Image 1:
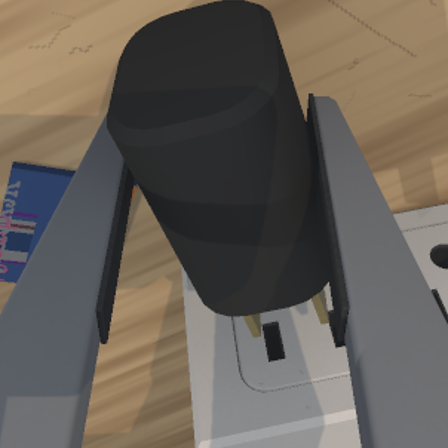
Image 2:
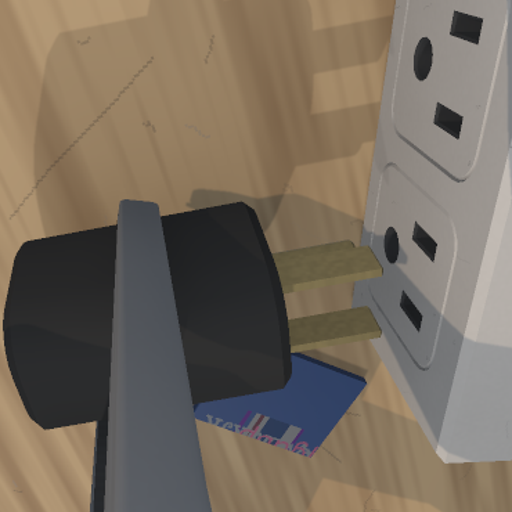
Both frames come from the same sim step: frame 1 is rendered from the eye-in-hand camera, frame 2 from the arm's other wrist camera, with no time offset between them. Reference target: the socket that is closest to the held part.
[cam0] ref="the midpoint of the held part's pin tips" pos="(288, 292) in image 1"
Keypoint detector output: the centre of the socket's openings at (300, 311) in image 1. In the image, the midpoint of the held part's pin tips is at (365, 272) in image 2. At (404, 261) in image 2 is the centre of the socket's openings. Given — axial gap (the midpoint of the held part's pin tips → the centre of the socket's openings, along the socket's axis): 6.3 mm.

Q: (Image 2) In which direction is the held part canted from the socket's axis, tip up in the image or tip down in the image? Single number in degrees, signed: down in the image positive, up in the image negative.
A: -8
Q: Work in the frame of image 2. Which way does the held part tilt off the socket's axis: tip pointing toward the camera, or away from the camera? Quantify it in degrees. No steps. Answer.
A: Toward, 5°
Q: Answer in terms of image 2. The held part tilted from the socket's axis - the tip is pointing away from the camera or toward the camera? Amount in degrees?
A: Toward, 5°
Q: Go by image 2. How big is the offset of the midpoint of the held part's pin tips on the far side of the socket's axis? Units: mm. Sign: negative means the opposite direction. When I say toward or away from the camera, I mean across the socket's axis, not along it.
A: 1.1
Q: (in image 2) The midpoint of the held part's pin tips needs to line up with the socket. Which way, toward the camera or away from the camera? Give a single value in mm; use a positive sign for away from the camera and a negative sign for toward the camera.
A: -1.1
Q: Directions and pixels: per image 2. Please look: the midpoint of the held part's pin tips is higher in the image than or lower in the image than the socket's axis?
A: Lower
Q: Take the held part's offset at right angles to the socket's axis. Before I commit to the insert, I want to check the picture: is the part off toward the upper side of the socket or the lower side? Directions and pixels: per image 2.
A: It's off toward the lower side in the picture.
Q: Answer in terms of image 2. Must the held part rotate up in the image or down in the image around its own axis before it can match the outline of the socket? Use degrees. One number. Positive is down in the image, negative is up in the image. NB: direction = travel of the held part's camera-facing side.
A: -7
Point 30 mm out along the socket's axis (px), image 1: (288, 204)
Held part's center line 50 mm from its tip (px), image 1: (206, 97)
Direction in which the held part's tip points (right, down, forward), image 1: [0.27, 0.78, 0.56]
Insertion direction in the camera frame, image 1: [0.11, 0.82, 0.56]
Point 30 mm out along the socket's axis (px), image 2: (224, 267)
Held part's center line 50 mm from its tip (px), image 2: (73, 324)
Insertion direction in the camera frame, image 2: [1.00, -0.03, 0.04]
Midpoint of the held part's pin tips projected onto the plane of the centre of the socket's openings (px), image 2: (402, 271)
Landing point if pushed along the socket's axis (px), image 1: (290, 312)
